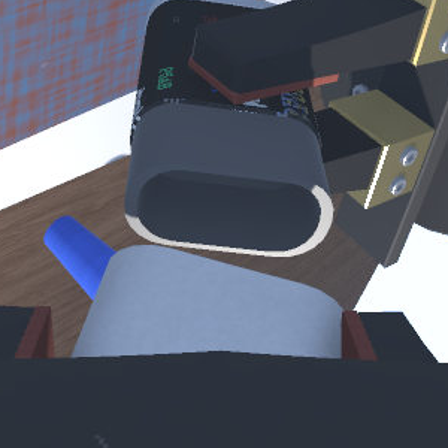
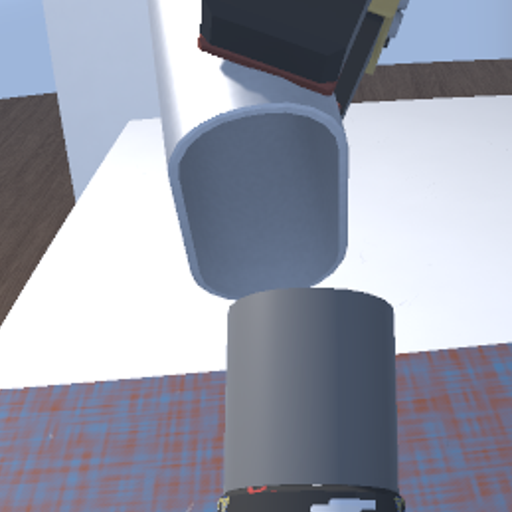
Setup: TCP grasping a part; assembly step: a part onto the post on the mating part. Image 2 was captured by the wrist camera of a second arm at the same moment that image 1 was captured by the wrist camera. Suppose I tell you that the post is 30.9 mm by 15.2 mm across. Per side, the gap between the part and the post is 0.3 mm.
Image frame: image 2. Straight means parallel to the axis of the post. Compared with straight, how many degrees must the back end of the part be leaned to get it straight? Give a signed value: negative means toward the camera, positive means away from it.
-12°

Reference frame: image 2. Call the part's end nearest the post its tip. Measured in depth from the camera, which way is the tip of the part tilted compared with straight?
Toward the camera

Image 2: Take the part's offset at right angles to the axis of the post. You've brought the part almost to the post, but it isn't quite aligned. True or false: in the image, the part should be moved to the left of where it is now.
False

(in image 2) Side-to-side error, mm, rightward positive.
-5 mm

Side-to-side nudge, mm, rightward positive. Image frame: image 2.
5 mm

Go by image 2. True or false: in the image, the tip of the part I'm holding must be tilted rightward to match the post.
False

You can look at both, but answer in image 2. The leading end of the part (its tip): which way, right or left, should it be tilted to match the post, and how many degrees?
Left, 10°

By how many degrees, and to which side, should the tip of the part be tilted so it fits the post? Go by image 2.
10° to the left
